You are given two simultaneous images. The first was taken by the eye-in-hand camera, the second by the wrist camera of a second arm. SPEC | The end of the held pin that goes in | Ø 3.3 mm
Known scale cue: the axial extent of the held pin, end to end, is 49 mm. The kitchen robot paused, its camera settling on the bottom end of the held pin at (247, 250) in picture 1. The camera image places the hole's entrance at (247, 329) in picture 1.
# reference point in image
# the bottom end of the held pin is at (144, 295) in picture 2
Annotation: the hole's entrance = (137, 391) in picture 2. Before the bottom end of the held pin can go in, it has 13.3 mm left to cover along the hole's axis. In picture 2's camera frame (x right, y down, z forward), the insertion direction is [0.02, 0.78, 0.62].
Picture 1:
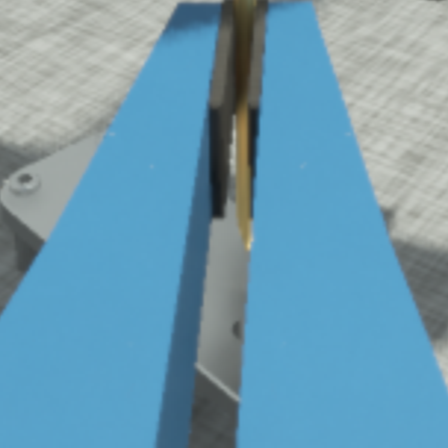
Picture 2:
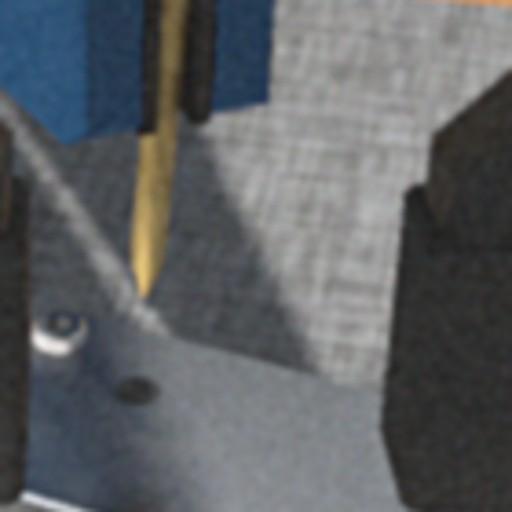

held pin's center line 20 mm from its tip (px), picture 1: (246, 128)
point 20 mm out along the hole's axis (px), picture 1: (246, 219)
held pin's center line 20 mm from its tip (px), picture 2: (158, 133)
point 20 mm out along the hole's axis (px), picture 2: (139, 229)
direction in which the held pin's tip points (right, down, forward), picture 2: [-0.03, 0.69, 0.72]
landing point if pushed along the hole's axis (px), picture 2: (142, 400)
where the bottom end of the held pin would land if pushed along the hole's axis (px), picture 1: (248, 322)

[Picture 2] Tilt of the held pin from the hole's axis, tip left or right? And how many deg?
3° left

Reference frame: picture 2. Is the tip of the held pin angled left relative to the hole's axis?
yes

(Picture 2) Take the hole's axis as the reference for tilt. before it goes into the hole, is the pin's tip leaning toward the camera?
no
